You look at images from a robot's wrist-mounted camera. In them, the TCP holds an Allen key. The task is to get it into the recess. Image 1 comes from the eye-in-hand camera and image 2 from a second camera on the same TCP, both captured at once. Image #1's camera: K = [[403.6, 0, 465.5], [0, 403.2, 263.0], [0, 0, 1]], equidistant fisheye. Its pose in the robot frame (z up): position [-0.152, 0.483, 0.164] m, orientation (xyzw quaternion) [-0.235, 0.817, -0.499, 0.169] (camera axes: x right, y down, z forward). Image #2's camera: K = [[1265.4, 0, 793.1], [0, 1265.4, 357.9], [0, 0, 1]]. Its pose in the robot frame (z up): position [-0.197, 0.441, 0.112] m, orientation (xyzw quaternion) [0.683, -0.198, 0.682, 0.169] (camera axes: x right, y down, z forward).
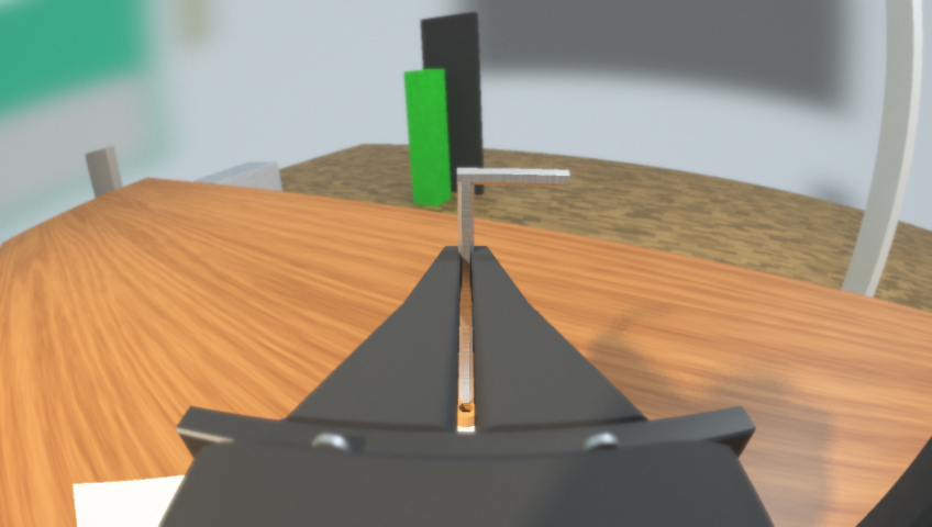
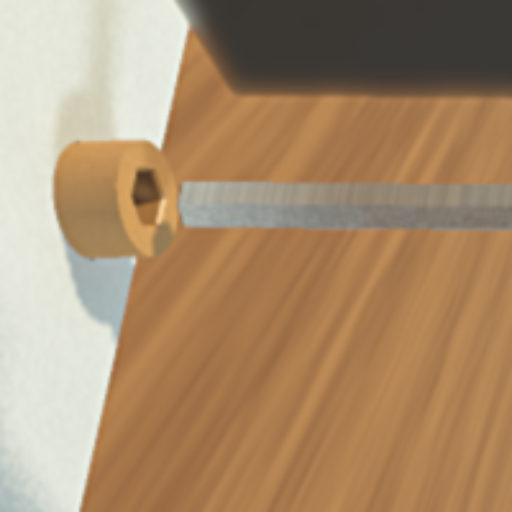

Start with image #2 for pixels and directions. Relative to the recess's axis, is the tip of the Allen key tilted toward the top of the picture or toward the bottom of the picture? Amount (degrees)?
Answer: Up, 2.9°
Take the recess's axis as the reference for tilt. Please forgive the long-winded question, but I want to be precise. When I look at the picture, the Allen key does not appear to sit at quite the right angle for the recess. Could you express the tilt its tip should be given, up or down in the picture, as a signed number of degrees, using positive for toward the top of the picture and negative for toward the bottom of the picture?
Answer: -2.9°
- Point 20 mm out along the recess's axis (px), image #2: (371, 188)
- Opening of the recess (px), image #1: (466, 407)
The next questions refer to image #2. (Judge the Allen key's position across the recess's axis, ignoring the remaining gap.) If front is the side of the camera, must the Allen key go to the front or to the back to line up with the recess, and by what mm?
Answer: To the front, 1.1 mm.
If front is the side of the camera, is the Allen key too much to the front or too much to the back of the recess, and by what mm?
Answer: Too much to the back, 1.1 mm.
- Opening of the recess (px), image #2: (148, 198)
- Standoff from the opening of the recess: 0.28 cm
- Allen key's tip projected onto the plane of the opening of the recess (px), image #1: (466, 404)
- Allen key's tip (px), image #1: (466, 399)
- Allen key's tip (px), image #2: (187, 204)
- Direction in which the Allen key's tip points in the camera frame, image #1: [0.00, 0.91, 0.42]
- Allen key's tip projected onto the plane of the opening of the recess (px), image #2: (155, 205)
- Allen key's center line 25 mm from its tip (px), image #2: (463, 207)
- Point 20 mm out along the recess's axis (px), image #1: (463, 367)
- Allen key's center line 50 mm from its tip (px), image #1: (466, 278)
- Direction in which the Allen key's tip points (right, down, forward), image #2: [-1.00, -0.01, 0.01]
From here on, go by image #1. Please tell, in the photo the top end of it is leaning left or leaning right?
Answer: right
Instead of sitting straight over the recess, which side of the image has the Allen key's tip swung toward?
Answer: Left
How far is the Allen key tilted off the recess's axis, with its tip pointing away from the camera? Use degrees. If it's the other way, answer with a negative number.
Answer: -1.5
